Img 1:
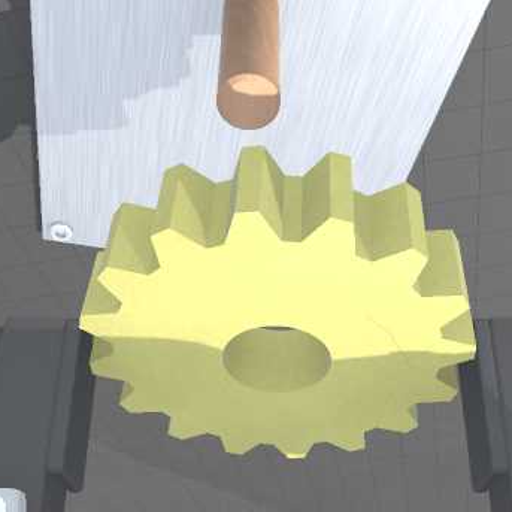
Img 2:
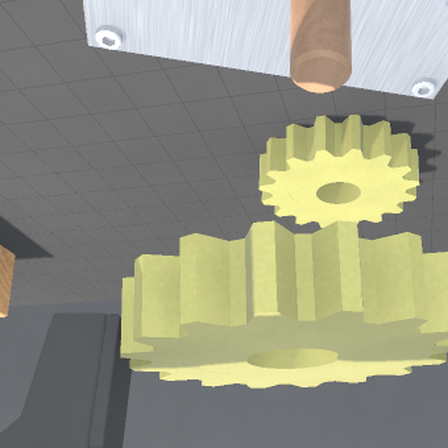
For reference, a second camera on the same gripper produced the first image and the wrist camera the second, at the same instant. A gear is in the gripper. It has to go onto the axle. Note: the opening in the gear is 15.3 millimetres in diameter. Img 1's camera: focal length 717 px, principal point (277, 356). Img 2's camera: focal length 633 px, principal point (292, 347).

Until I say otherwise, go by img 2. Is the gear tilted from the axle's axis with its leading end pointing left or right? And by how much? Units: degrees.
Left, 2°

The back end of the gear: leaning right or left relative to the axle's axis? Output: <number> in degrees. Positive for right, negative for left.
2

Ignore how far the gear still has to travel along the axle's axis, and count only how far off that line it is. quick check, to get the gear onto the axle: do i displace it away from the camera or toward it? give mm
away from the camera, 2.9 mm

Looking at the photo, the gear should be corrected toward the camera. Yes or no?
No

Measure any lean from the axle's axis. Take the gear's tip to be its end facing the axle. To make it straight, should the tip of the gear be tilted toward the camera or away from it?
The tip should be tilted 2° away from the camera.

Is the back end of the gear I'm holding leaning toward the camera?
No.
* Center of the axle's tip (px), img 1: (248, 105)
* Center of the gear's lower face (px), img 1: (279, 298)
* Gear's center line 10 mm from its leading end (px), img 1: (277, 350)
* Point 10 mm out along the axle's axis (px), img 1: (247, 140)
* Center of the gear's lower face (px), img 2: (290, 289)
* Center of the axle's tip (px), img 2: (320, 75)
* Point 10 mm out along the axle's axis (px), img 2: (321, 121)
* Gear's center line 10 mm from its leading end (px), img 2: (292, 347)
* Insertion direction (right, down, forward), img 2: [0.01, -0.97, 0.26]
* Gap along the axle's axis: 44.1 mm
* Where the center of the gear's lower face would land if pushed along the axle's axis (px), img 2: (292, 65)
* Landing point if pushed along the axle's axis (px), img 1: (278, 118)
